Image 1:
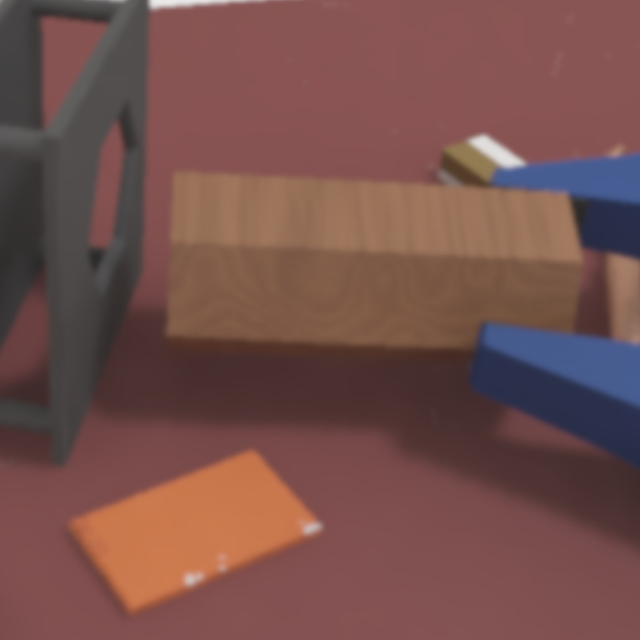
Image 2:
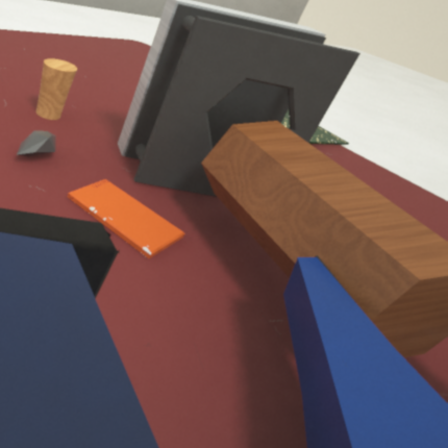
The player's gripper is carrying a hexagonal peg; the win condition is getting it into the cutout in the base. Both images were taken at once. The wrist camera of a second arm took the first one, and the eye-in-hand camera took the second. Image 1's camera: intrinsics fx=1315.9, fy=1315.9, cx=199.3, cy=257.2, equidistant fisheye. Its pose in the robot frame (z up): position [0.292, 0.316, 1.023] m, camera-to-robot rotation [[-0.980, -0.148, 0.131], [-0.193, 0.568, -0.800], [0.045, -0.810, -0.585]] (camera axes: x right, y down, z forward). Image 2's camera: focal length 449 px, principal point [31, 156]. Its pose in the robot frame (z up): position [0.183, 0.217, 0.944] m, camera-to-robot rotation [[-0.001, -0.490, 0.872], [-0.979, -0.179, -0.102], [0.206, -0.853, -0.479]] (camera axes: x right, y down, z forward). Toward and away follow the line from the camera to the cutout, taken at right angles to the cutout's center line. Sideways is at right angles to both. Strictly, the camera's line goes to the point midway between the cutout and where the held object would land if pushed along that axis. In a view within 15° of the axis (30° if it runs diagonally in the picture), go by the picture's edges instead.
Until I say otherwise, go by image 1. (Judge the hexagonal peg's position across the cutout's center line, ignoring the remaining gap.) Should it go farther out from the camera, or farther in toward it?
Farther in toward the camera, 3.7 mm.
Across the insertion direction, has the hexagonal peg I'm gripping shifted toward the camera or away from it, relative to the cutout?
It has shifted away from the camera.
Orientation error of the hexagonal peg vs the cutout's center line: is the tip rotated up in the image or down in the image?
down
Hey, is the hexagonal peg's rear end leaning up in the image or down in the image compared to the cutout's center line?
up
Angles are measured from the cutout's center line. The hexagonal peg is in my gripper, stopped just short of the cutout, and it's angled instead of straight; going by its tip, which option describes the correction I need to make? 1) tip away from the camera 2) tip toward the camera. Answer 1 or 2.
1
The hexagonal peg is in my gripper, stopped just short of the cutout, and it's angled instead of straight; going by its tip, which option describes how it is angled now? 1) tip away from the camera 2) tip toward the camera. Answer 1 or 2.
2
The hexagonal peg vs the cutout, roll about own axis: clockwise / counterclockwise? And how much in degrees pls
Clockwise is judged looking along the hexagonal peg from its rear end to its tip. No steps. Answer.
counterclockwise, 12°
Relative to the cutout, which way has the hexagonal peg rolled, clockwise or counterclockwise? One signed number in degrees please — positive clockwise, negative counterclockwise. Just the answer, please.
-12
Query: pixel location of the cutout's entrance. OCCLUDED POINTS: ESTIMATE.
[114, 198]
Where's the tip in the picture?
[170, 262]
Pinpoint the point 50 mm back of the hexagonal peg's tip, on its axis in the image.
[436, 275]
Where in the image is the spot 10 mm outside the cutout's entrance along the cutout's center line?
[167, 206]
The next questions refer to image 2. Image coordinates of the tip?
[244, 158]
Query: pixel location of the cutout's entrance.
[250, 121]
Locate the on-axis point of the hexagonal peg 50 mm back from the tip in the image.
[346, 251]
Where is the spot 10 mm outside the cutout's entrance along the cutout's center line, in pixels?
[262, 133]
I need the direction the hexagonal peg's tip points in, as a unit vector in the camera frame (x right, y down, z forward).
[-0.18, -0.52, 0.84]
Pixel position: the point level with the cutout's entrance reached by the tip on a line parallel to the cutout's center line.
[232, 144]
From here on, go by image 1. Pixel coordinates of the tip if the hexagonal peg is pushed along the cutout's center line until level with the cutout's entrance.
[110, 253]
